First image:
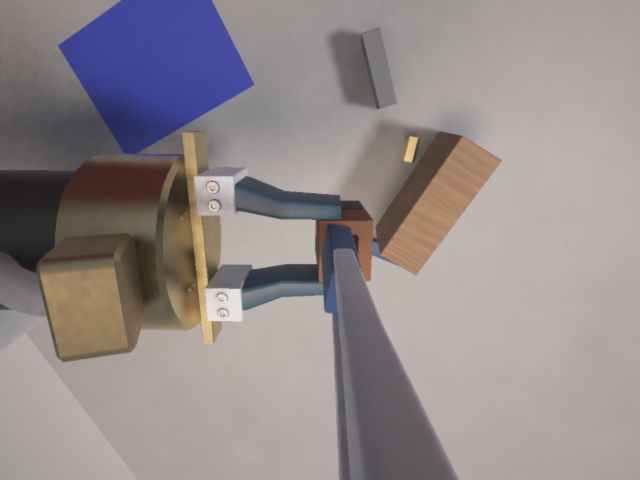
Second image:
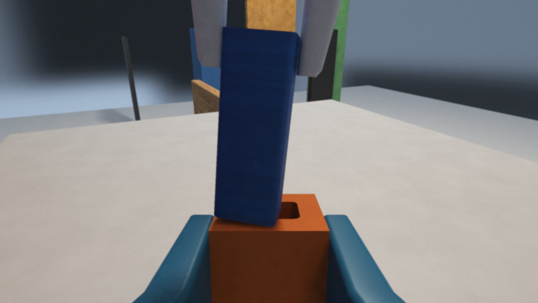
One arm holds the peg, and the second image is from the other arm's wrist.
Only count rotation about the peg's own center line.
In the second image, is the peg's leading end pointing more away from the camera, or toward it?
away
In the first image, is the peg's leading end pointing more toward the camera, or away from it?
away
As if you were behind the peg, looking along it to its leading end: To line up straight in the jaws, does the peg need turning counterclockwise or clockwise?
counterclockwise
